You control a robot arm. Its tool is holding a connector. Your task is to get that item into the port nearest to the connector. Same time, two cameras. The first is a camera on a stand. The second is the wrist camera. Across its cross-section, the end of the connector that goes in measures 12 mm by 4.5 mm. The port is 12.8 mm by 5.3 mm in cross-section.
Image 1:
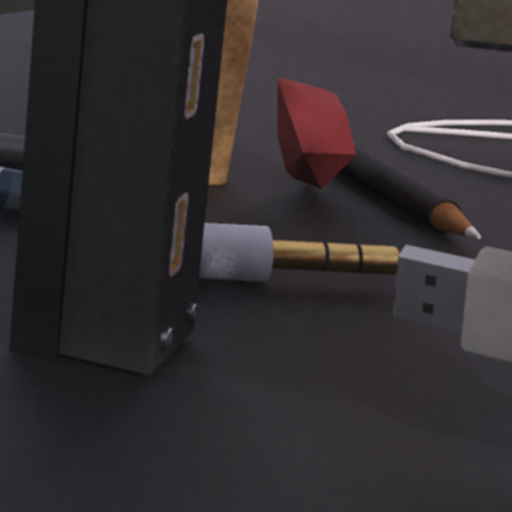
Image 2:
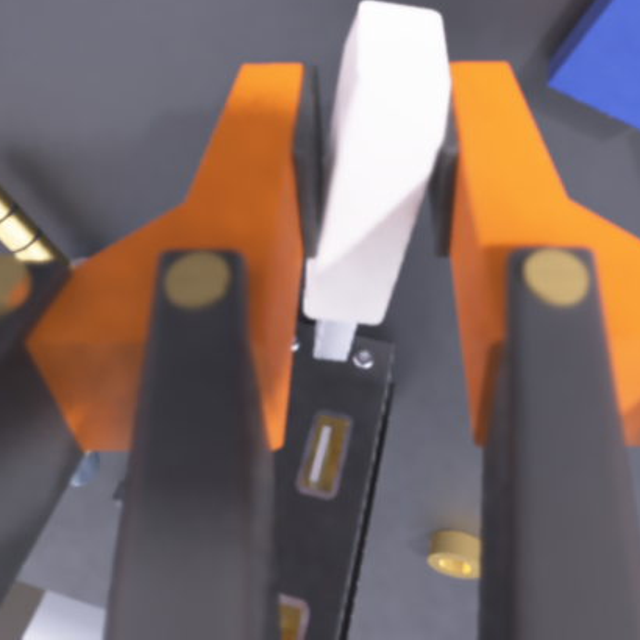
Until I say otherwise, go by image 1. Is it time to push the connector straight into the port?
No. Swing the connector's back end 2 degrees up in the image and 6 degrees farther from the camera, pivoting on its tip. Twist it 12 degrees clockwise, as seen from its back end. Shift the connector 0.6 mm up in the image and 0.5 mm closer to the camera. Then slide it straight in.
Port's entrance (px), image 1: (178, 234)
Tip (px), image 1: (399, 280)
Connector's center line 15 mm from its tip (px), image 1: (490, 301)
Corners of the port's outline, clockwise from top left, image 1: (177, 203), (186, 197), (179, 264), (170, 271)
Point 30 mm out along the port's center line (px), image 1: (345, 266)
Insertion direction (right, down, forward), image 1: [-0.90, -0.15, 0.42]
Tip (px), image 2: (332, 321)
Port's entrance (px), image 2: (325, 452)
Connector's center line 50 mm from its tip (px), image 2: (401, 45)
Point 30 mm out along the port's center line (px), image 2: (331, 360)
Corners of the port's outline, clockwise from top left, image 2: (320, 414), (347, 420), (330, 493), (301, 485)
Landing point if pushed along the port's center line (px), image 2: (324, 447)
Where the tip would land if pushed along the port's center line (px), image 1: (178, 237)

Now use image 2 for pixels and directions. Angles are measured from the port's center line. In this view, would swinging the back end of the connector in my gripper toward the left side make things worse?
No

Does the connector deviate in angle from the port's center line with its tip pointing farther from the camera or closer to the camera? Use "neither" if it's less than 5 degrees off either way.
neither

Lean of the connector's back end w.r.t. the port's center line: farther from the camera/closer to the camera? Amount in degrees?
Closer, 1 degree
